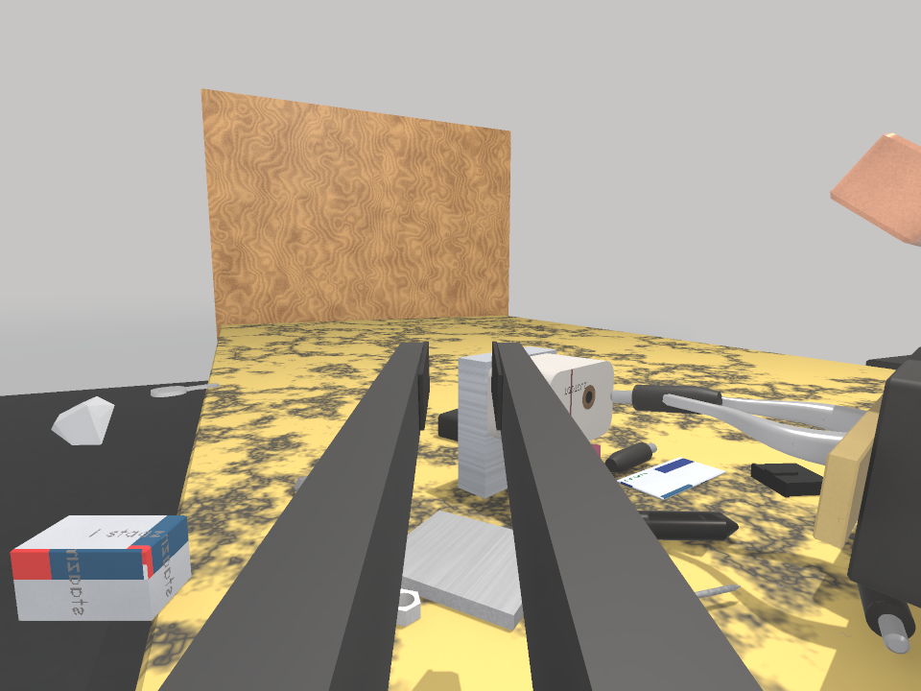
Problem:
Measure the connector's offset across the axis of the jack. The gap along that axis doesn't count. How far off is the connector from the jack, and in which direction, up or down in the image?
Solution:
2.2 mm up
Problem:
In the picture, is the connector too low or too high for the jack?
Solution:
It's too high in the picture.
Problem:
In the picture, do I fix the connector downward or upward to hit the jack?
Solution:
Fix it downward in the picture.
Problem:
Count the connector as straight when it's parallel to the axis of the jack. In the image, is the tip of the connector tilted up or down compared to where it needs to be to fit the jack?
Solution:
down
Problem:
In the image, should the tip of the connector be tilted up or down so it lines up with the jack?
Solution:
up
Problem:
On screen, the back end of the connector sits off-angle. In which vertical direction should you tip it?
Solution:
Down
